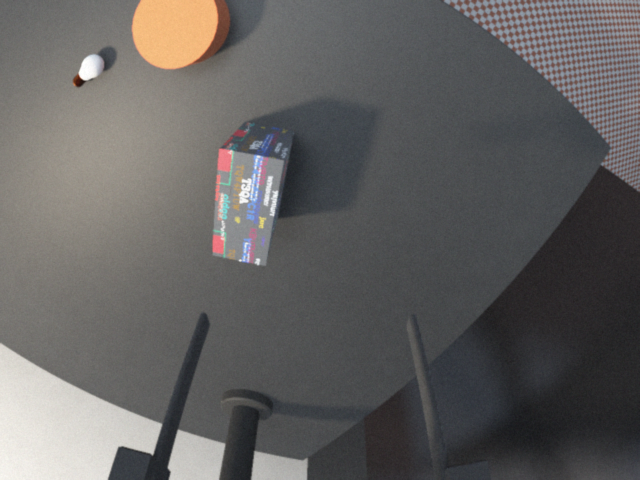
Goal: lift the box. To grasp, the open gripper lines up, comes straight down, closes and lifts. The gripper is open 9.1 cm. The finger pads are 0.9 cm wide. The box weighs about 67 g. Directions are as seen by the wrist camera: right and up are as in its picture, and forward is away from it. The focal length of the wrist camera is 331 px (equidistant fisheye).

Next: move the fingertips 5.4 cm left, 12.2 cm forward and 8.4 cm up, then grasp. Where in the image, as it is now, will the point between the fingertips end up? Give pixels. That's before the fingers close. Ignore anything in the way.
[247, 182]

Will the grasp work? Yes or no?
Yes

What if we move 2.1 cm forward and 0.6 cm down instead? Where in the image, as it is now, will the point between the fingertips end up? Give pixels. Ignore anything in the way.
[307, 324]

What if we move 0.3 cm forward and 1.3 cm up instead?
[306, 292]

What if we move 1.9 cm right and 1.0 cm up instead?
[349, 300]

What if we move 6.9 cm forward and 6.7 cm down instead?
[311, 391]

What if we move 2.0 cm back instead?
[304, 335]

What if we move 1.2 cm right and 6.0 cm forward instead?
[330, 299]

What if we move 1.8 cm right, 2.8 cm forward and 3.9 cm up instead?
[342, 235]

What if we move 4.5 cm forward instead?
[309, 303]
